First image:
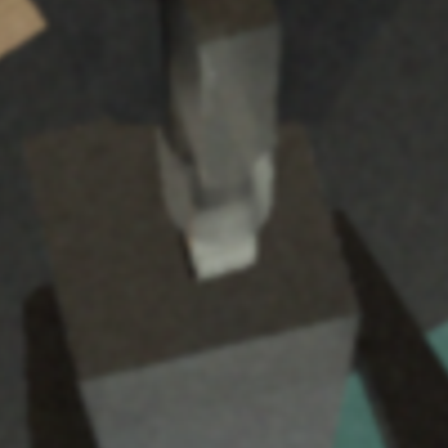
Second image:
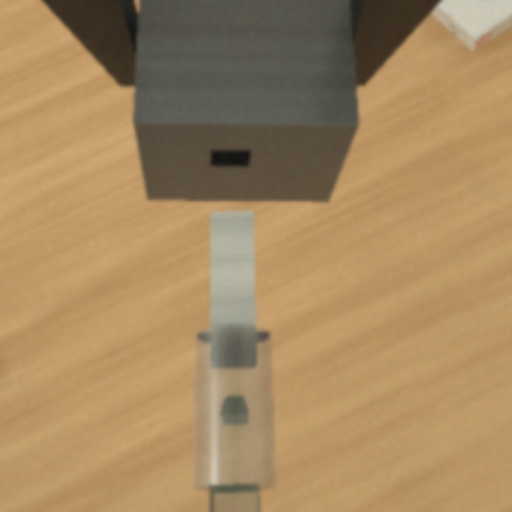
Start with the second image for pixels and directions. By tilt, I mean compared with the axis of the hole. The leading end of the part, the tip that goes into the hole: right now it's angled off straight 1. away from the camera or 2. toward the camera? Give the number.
1

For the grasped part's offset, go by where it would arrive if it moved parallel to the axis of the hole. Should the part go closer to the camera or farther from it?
Farther

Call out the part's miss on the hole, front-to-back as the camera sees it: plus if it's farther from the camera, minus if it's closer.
-4 mm

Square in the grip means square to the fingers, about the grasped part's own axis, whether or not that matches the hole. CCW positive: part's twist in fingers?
+16°

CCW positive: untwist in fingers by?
-16°
